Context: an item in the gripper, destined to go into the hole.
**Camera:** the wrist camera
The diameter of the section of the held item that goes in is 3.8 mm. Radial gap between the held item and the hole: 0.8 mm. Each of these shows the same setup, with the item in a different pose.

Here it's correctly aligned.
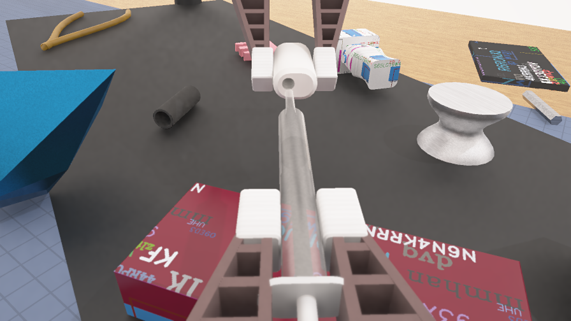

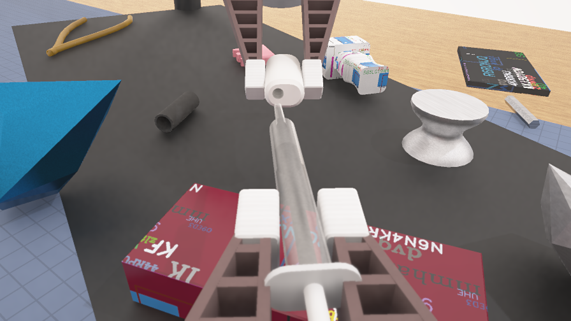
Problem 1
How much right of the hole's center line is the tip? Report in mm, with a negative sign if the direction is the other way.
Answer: -0.3
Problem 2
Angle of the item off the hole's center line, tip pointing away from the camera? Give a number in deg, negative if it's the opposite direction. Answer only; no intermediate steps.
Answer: 5
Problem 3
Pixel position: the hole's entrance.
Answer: [278, 93]
